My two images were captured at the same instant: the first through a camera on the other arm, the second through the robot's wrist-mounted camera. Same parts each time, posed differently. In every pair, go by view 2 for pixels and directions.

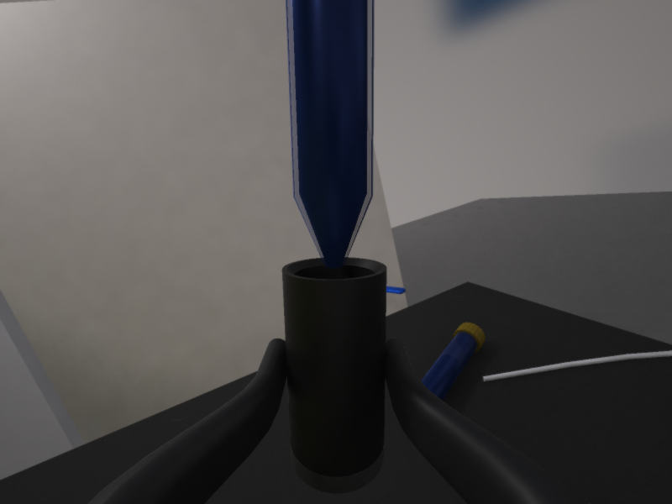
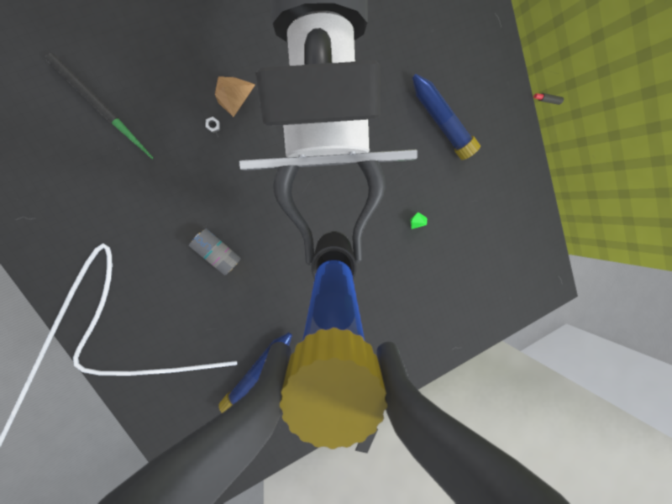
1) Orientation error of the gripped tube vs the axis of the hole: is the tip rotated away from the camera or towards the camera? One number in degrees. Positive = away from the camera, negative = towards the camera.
0
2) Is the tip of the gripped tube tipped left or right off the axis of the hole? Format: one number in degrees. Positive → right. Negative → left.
0
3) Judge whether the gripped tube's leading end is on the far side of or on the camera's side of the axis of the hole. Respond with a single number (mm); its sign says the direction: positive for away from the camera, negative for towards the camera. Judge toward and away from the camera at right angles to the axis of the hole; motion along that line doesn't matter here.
0

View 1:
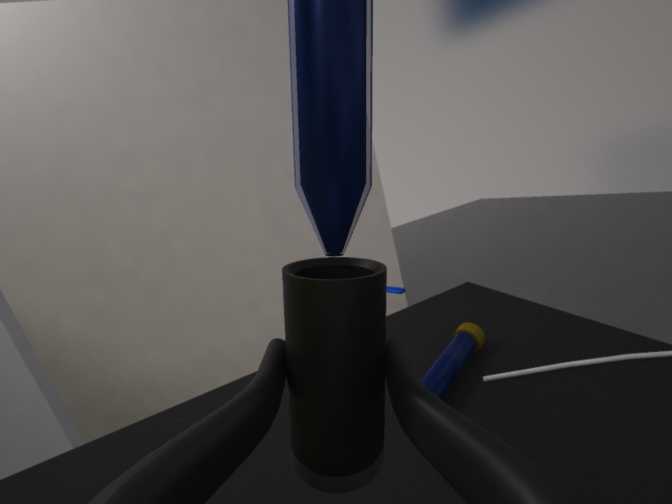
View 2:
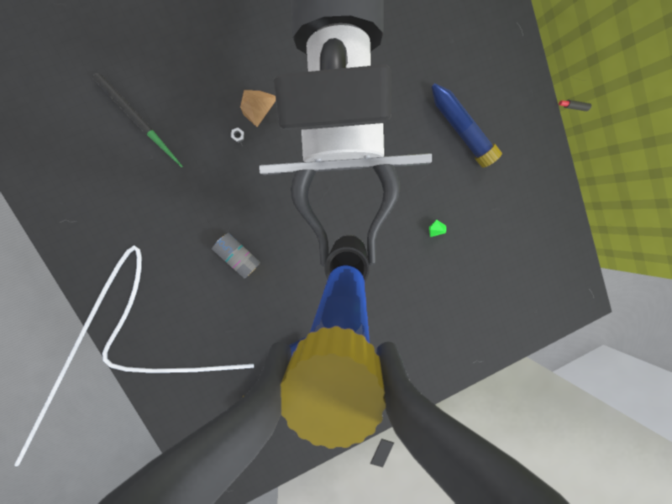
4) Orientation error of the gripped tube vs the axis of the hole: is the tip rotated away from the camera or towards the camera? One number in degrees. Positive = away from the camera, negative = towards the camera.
0
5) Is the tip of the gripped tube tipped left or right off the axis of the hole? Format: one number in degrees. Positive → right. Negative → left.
0
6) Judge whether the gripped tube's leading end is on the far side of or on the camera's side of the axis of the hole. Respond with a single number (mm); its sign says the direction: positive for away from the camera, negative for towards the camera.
3

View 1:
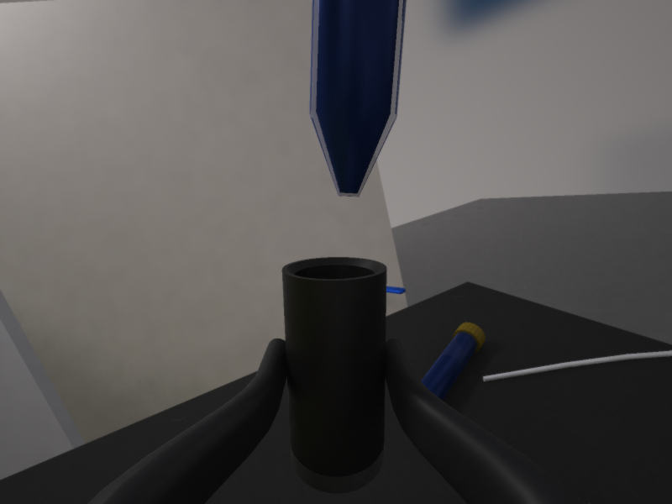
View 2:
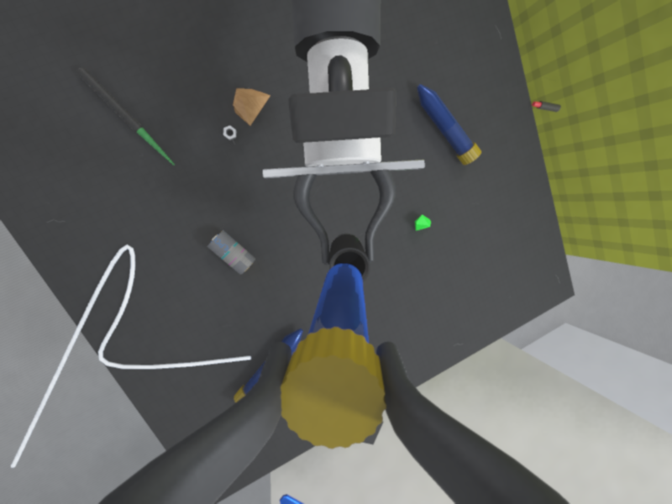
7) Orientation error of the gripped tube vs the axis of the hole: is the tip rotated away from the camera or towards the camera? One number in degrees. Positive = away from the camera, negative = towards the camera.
2
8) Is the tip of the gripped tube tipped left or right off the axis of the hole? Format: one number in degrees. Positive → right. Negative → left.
3
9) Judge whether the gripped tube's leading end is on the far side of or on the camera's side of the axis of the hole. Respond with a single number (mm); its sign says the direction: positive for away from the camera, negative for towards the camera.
-4

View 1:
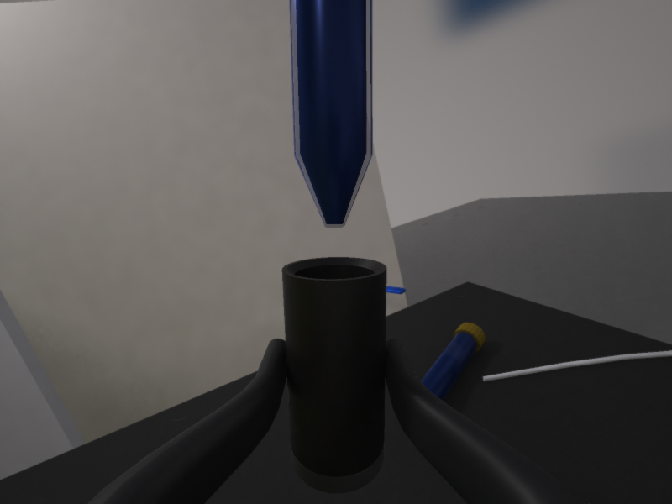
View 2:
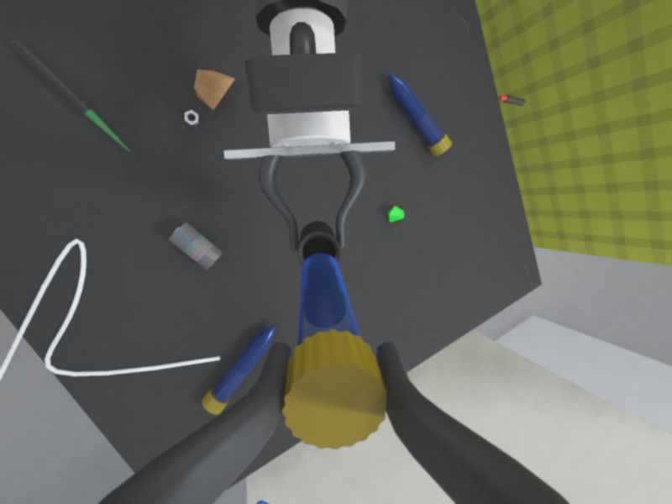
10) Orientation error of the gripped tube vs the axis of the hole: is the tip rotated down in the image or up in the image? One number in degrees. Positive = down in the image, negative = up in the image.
-3
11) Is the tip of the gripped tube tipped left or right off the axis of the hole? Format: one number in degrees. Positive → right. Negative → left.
0
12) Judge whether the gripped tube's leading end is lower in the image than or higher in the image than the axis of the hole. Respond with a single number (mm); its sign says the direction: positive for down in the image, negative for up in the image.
2

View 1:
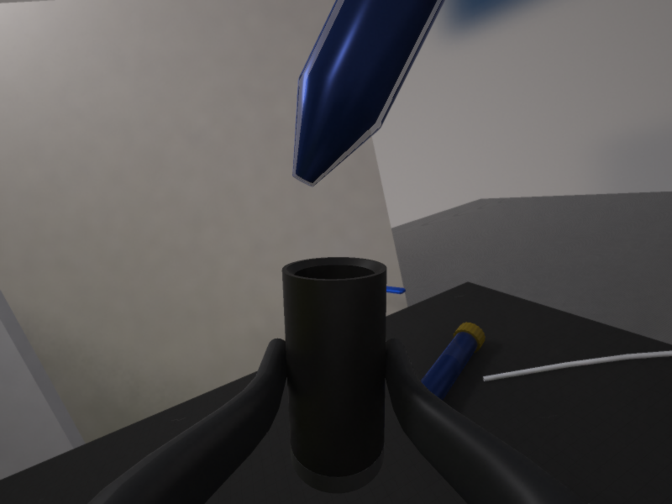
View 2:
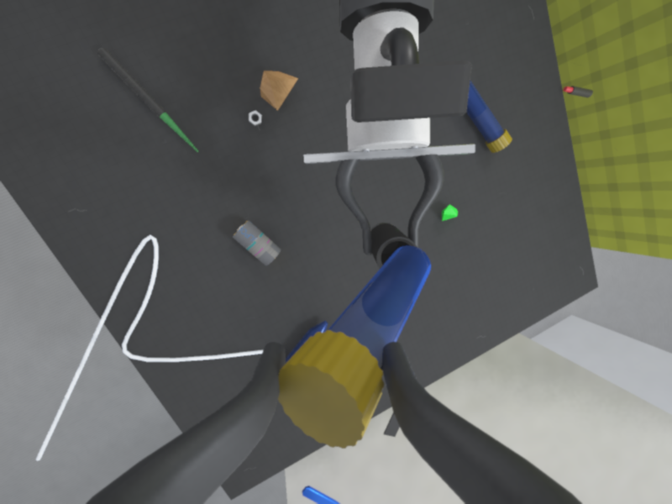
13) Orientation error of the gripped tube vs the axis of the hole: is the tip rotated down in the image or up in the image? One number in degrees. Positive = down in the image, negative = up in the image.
-7
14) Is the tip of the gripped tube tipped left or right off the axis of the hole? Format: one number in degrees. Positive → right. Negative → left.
27
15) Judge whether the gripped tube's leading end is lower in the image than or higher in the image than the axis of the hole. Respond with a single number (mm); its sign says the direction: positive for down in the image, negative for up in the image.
-10
